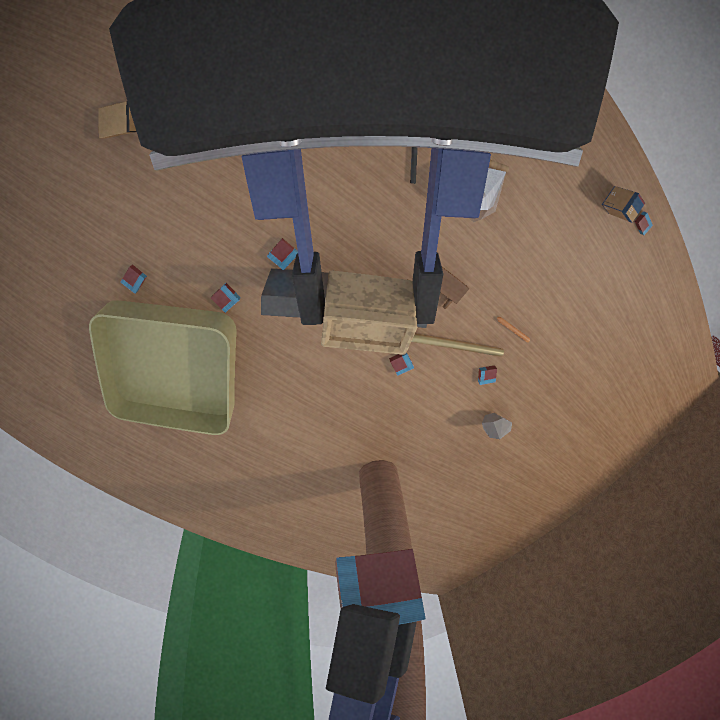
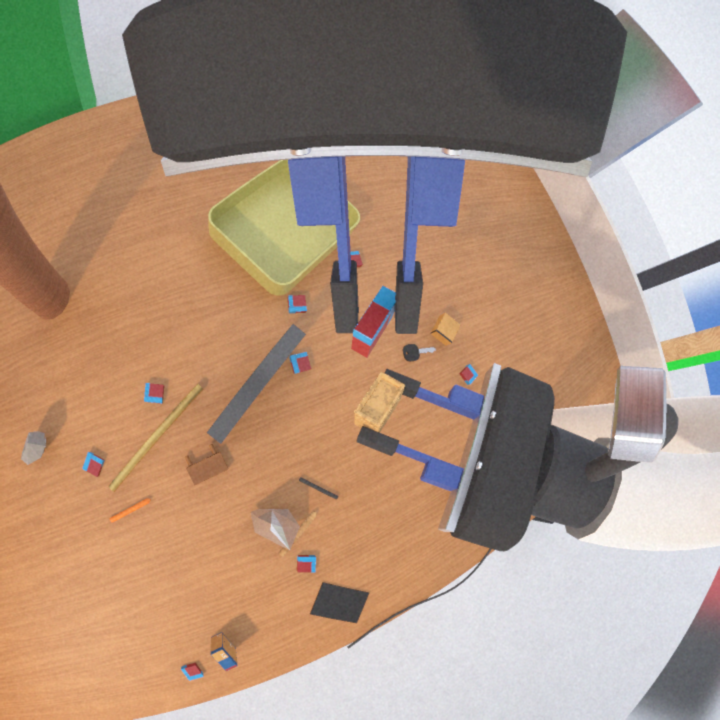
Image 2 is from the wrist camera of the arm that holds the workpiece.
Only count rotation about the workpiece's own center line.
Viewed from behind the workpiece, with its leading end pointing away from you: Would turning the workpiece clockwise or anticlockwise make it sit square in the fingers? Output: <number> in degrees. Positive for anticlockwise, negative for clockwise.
29.1
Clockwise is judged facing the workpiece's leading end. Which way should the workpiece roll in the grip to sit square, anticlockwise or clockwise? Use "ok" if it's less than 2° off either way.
Clockwise
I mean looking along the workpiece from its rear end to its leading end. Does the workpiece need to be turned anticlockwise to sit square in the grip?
Yes
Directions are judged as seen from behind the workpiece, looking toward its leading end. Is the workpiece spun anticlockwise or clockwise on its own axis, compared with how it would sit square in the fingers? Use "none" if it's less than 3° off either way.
Clockwise
